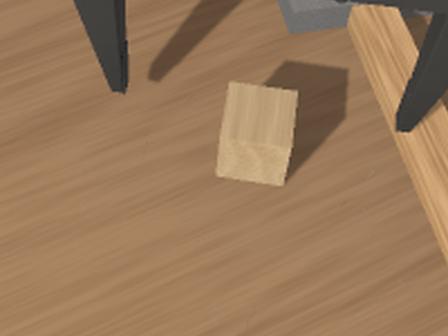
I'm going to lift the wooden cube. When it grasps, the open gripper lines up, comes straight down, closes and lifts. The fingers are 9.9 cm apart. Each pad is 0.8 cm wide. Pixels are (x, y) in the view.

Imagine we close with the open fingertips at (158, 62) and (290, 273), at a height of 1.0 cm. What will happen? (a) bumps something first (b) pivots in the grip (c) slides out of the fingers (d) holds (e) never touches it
c
